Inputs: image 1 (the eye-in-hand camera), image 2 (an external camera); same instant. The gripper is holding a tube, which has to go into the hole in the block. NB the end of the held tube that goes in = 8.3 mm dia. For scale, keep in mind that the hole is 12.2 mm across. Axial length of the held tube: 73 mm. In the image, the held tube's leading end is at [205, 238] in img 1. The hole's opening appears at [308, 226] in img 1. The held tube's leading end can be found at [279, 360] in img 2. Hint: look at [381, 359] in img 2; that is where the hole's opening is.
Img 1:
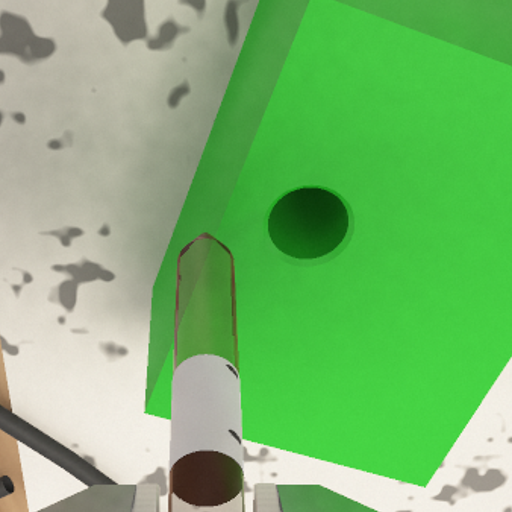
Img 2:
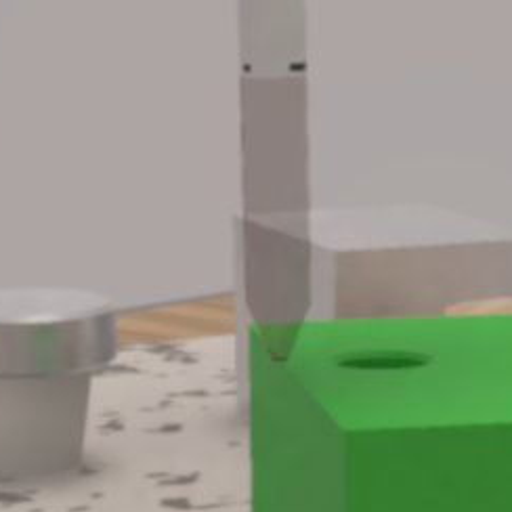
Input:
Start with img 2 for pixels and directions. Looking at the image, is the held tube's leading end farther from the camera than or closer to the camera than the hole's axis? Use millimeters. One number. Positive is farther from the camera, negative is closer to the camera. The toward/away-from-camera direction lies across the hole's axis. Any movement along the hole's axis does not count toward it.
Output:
-8.5
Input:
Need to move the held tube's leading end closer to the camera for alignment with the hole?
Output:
No
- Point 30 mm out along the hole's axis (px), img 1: [326, 344]
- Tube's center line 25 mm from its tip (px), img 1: [205, 332]
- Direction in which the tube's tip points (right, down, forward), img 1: [-0.01, -0.63, 0.78]
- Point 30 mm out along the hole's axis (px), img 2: [380, 128]
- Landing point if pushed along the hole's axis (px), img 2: [279, 372]
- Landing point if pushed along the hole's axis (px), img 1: [205, 233]
